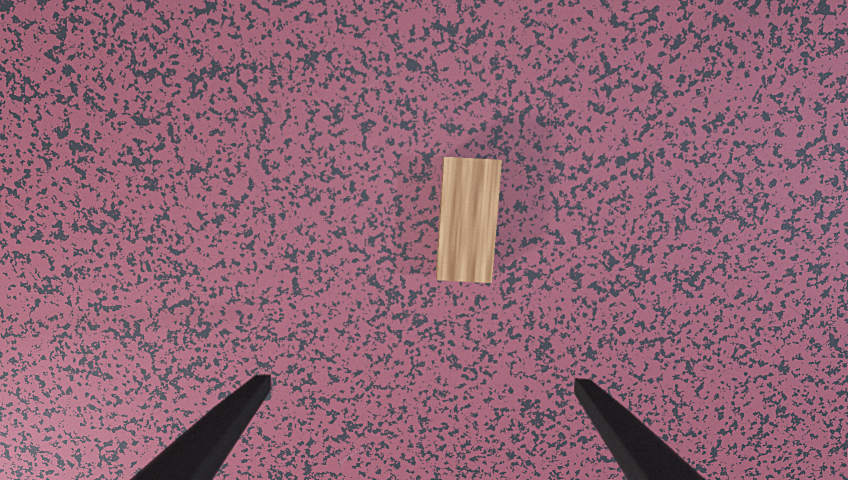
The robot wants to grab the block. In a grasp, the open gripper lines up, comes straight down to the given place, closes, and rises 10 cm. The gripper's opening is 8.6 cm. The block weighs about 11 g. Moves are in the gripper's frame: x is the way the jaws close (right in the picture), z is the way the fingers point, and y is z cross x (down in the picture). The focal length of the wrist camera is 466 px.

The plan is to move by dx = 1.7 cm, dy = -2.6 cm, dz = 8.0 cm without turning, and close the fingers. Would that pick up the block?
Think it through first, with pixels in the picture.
Open fingertips: [366, 242] and [560, 244]
Their height above the table: 0.7 cm
Way in: clear.
The fingers overlap it by 0.8 cm from their tips.
Width at the pads: 2.3 cm
Once gripped, the pads press on it head-on.
Weight: about 11 g
Center of mass: [467, 219], 1.1 cm horizontally from the middle of where it's gripped
The pads can hold that.
Answer: Yes.

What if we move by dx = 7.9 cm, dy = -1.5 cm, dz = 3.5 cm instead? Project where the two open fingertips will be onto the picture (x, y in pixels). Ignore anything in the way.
[526, 298] and [771, 301]

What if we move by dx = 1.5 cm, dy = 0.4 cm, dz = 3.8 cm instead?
[345, 343] and [580, 346]

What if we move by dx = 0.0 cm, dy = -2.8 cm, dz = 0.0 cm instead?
[266, 286] and [580, 290]

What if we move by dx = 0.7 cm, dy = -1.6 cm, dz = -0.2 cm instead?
[292, 329] and [607, 332]

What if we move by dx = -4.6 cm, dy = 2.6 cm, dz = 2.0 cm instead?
[157, 424] and [413, 427]

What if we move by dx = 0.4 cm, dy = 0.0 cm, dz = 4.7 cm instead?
[320, 324] and [544, 326]

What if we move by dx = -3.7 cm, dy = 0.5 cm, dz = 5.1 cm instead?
[220, 331] and [438, 333]

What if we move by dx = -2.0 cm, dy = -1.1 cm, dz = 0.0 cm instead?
[199, 343] and [506, 347]
